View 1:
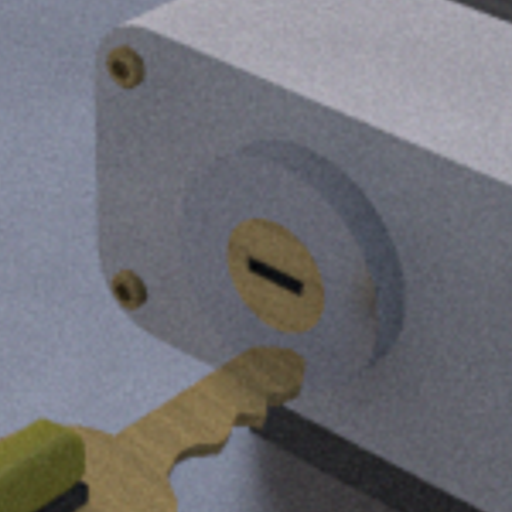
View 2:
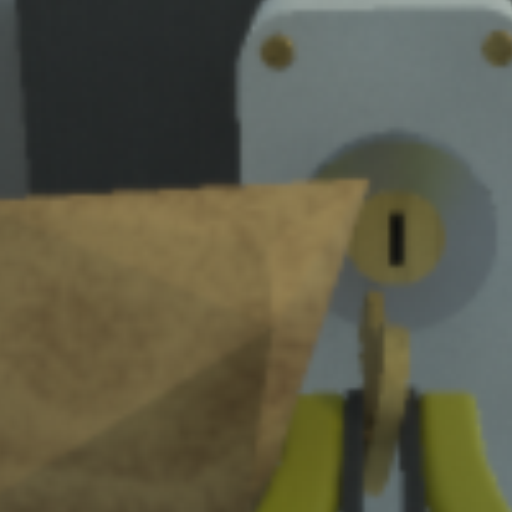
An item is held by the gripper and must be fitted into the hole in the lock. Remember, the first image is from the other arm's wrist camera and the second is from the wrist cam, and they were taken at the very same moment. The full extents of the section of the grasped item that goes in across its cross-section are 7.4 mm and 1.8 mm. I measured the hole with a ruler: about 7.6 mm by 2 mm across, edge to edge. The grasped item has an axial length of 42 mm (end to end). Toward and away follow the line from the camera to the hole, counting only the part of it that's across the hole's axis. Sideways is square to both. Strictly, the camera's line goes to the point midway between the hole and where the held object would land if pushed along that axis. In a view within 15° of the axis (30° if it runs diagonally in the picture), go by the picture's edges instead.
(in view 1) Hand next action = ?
Roll the item 12° anticlockwise, as seen from its tail end. Shift the item 8.4 mm toward the top of the picture and 2.4 mm further from the camera. Then push it straight in.

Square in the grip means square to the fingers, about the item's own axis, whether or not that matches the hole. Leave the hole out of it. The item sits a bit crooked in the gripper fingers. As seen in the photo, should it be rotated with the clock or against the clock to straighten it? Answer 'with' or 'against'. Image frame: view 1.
against

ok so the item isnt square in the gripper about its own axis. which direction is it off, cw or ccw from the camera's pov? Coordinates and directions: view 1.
cw
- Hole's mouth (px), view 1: (275, 276)
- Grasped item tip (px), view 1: (296, 360)
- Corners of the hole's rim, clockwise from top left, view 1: (247, 254), (303, 281), (302, 297), (247, 270)
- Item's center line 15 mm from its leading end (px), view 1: (197, 426)
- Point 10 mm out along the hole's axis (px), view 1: (211, 318)
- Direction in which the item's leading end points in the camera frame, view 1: [0.56, -0.34, 0.75]
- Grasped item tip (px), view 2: (368, 309)
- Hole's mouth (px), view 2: (395, 238)
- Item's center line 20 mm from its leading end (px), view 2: (375, 367)
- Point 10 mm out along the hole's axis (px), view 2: (397, 262)
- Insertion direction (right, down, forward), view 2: [0.01, -0.29, 0.96]
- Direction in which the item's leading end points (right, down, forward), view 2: [-0.03, -0.29, 0.96]
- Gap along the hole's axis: 5.9 mm
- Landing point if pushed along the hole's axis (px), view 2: (369, 293)
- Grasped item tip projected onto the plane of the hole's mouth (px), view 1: (332, 334)

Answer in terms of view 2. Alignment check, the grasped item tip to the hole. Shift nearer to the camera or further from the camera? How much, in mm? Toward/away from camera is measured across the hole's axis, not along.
7.9 mm nearer

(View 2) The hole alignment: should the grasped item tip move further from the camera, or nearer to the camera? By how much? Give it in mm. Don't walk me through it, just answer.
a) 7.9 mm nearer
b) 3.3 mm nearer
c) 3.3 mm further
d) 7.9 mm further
a
